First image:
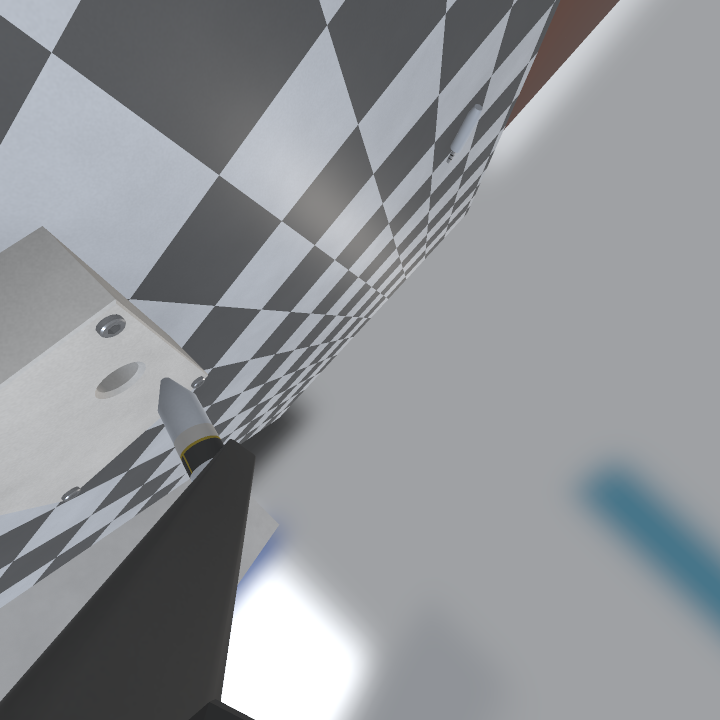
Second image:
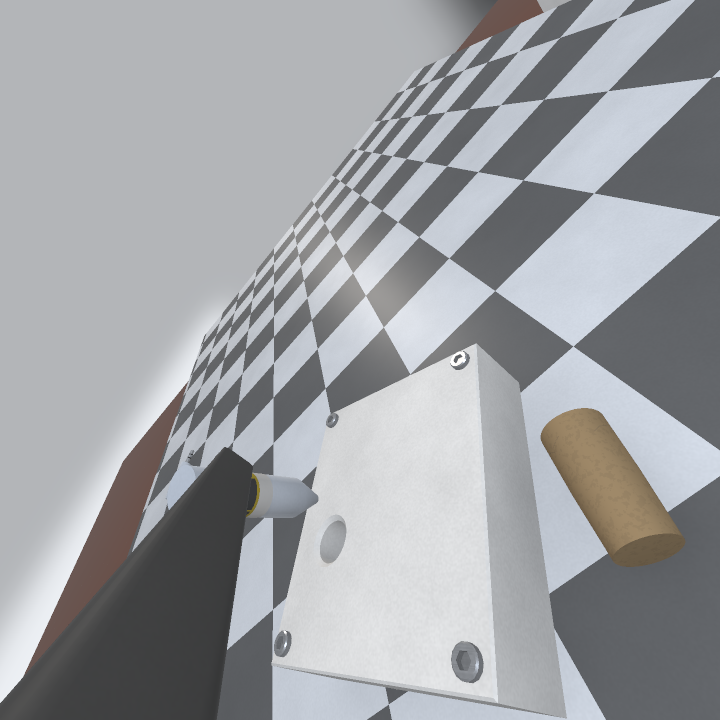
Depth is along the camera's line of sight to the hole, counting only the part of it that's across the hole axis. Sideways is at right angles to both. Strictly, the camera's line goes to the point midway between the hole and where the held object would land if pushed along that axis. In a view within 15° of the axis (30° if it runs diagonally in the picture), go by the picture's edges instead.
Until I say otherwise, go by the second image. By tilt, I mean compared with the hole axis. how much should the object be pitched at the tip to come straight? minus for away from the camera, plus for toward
+17°
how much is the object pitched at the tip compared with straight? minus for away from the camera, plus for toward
-17°
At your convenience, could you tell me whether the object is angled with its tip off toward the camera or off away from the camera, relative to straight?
Away
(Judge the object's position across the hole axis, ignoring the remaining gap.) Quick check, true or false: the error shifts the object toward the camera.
False
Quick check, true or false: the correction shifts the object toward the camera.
True
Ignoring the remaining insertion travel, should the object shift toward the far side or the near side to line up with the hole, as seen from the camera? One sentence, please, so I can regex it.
It should shift toward the near side.
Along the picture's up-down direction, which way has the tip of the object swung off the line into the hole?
Upward
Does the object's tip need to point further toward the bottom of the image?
Yes
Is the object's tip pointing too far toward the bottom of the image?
No
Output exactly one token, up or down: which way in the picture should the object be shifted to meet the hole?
down
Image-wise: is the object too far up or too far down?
Too far up
